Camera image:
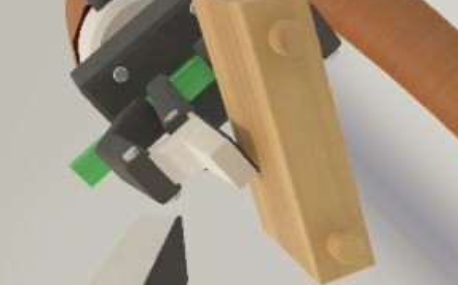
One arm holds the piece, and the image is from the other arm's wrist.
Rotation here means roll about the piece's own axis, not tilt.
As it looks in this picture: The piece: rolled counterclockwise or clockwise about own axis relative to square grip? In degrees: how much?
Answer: clockwise, 24 degrees
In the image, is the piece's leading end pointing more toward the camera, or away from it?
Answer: toward
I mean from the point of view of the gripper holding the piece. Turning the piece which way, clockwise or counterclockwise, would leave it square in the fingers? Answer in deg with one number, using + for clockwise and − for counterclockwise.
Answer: 24
